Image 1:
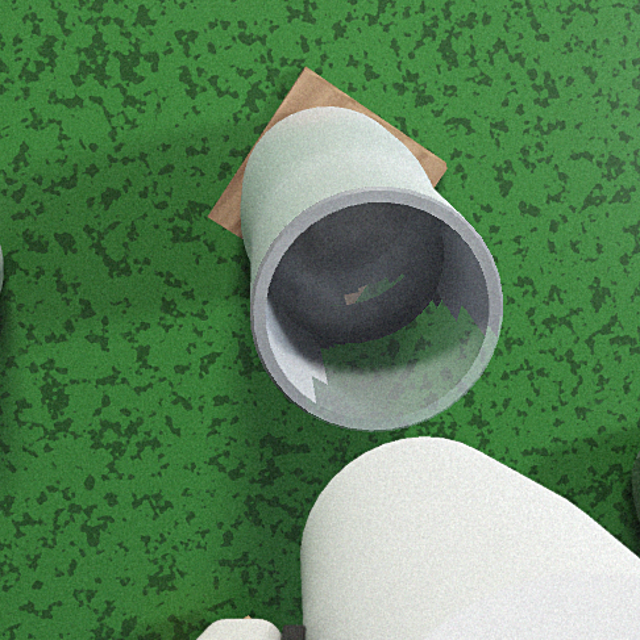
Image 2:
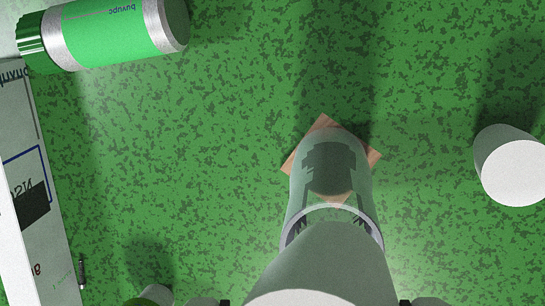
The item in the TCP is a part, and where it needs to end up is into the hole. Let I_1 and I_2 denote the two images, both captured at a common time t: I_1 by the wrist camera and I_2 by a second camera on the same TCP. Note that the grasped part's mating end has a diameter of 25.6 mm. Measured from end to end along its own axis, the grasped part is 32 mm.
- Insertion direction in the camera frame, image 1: [-0.12, -0.23, 0.97]
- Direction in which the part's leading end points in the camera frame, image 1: [-0.25, -0.21, 0.94]
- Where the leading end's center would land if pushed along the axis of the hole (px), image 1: (375, 416)
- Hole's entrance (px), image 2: (331, 250)
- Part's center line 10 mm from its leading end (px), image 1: (447, 600)
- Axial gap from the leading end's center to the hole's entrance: 33.6 mm
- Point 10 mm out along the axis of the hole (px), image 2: (331, 267)
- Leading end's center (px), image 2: (336, 267)
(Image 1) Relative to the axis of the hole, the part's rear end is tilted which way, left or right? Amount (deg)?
Right, 8°
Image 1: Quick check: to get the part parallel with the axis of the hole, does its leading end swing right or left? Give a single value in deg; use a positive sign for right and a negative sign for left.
8
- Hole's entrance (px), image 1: (378, 313)
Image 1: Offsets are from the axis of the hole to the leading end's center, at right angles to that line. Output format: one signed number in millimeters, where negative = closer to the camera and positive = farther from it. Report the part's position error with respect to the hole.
11.9
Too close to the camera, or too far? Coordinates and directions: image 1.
Too far.
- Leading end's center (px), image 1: (414, 546)
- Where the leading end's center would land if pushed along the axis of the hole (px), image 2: (334, 208)
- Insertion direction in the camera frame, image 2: [0.12, -0.25, 0.96]
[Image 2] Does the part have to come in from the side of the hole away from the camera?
No
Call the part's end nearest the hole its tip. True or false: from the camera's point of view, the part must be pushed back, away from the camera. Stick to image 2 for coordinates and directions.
True
